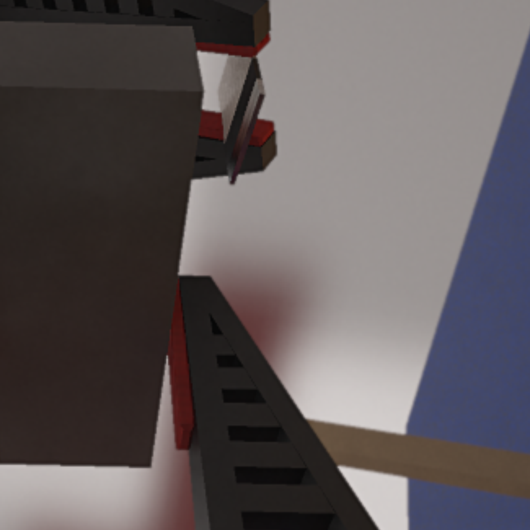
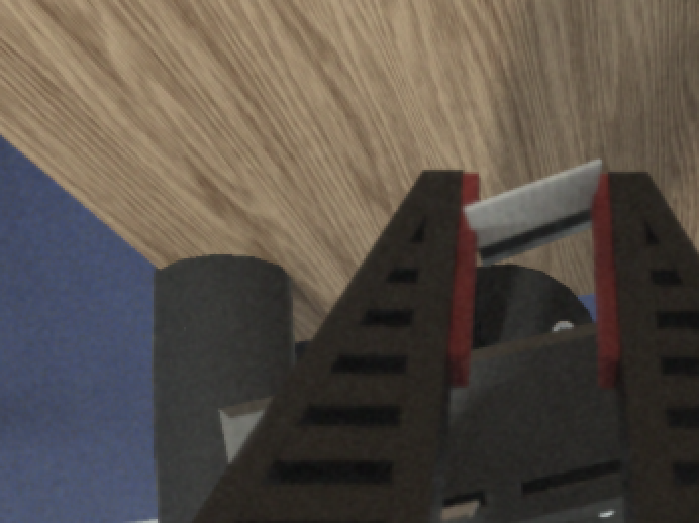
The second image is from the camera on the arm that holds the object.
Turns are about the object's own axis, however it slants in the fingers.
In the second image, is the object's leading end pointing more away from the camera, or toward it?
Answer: Away
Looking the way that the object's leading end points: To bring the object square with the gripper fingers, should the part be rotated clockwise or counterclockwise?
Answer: Clockwise
